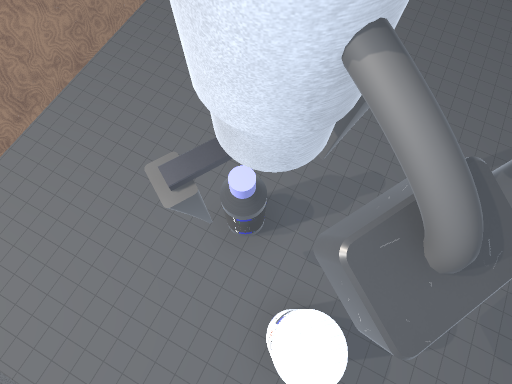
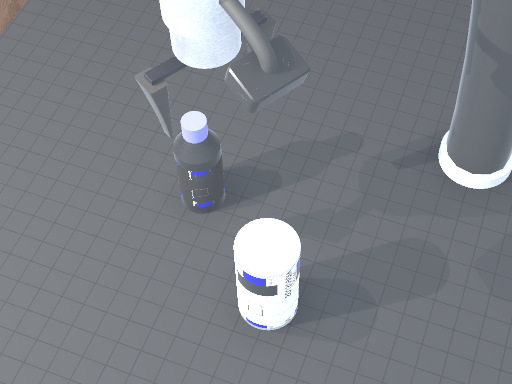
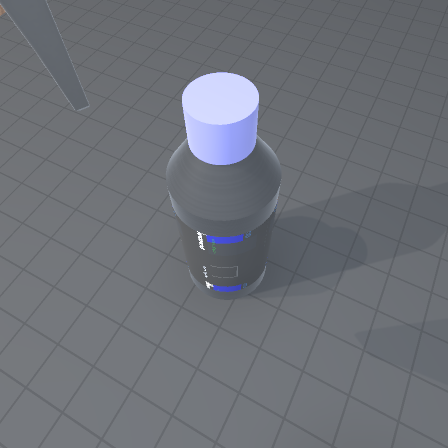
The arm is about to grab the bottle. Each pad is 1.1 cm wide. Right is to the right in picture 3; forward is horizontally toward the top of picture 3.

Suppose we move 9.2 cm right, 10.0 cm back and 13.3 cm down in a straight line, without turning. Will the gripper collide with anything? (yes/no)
yes
